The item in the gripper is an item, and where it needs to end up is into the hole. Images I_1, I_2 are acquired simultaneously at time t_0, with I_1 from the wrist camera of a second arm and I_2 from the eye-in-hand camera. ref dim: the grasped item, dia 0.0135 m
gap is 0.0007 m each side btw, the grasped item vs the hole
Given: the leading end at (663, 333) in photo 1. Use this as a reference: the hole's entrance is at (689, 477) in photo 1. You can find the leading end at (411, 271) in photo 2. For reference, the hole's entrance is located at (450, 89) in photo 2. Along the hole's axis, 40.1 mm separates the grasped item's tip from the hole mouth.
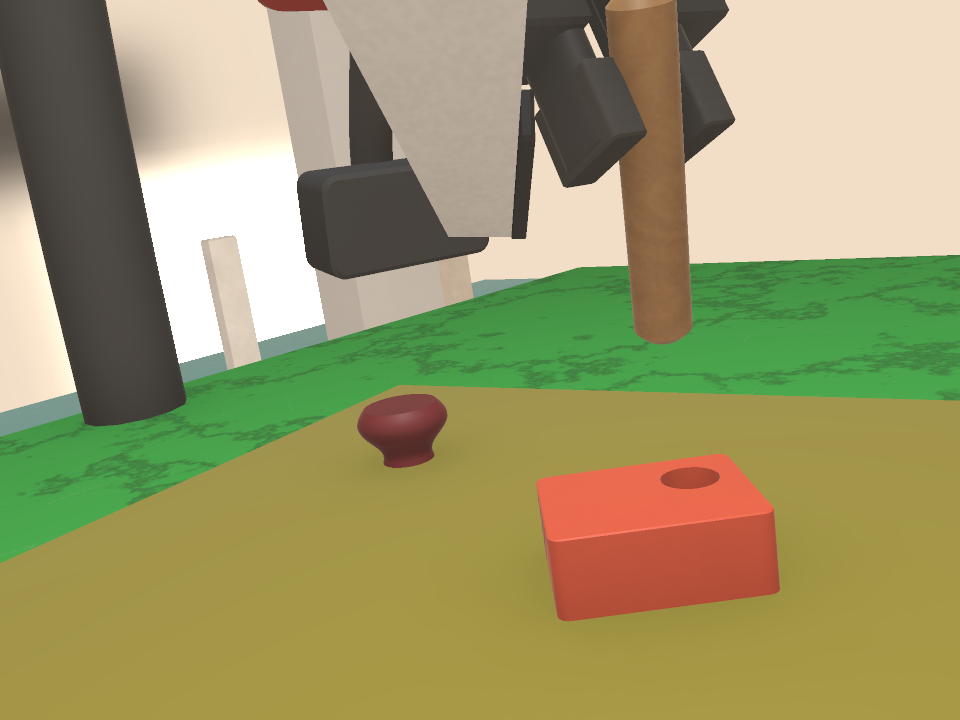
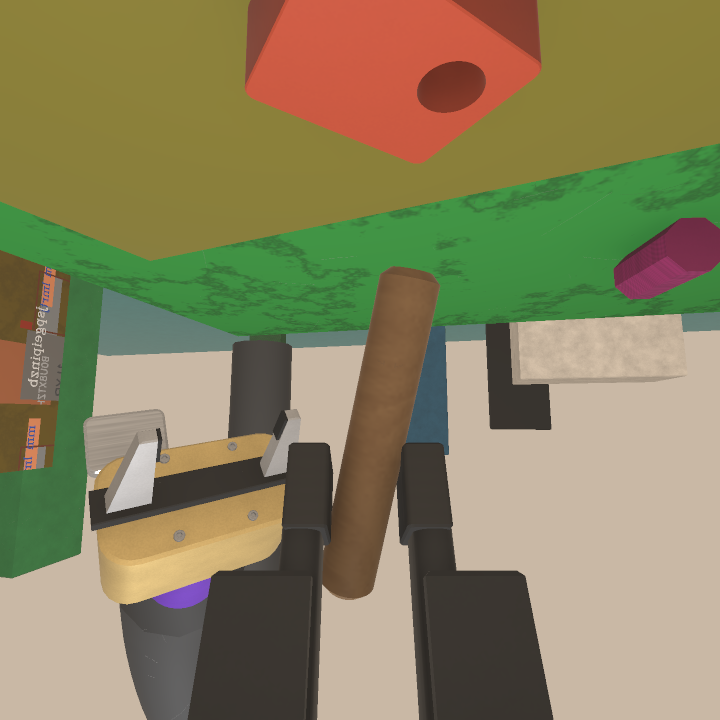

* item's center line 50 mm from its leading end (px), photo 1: (648, 124)
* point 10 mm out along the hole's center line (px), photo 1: (686, 440)
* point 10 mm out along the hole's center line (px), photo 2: (452, 130)
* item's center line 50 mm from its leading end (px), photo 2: (366, 484)
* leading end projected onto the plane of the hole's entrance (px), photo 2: (408, 105)
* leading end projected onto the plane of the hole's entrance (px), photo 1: (679, 492)

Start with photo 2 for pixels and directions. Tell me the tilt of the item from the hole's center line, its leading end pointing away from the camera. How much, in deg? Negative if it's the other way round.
-12

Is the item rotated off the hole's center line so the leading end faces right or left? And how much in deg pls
right, 14°

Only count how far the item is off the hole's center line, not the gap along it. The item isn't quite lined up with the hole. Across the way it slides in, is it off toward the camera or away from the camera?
away

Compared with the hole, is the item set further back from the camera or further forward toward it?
Further back
